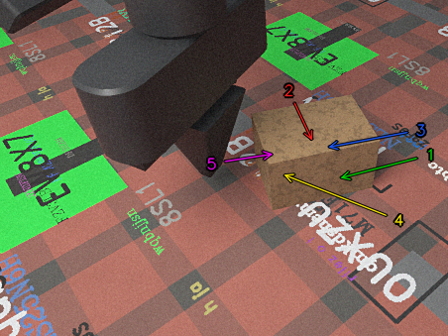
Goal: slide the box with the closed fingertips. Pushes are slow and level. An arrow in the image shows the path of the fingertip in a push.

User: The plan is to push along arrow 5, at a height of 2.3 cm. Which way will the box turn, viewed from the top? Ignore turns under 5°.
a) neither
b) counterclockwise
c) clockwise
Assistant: a
